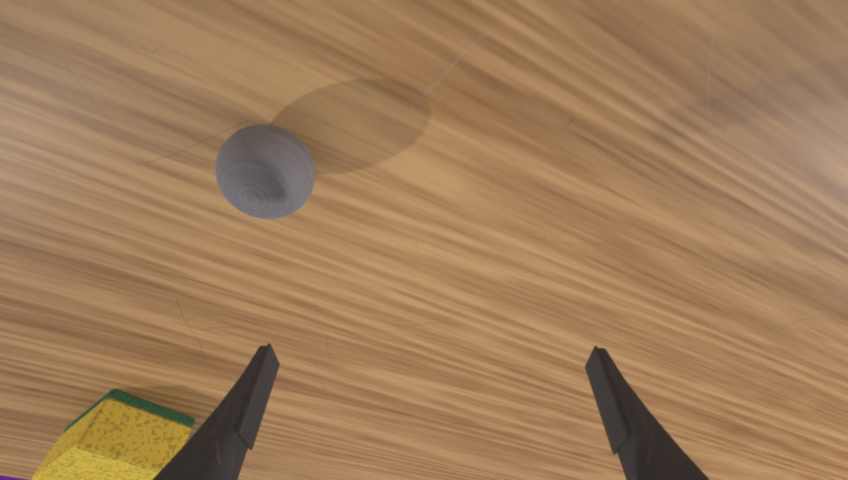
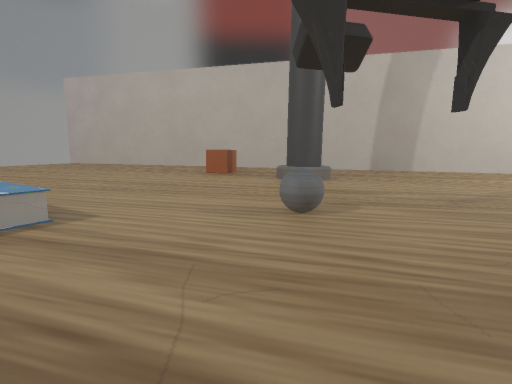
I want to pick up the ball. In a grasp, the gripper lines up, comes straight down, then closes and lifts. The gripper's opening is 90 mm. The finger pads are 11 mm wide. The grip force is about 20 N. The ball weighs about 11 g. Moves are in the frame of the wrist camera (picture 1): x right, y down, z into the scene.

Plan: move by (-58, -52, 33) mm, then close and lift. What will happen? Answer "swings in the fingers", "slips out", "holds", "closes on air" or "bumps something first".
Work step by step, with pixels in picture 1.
Open fingertips: (153, 189) and (394, 189)
Their height above the table: 15 mm
Way in: clear.
The fingers overlap it by 18 mm from their tips.
Width at the pads: 32 mm
Once gripped, the pads press on it about 20° from head-on.
Weight: about 11 g
Center of mass: (267, 172), 8 mm horizontally from the middle of where it's gripped
The pads can hold that.
Answer: holds

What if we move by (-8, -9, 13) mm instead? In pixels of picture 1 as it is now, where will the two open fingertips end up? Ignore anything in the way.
(266, 315) and (547, 317)

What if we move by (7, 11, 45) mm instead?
(335, 348) and (560, 350)

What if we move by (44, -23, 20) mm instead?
(427, 268) and (696, 269)

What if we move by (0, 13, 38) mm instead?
(312, 360) and (548, 362)
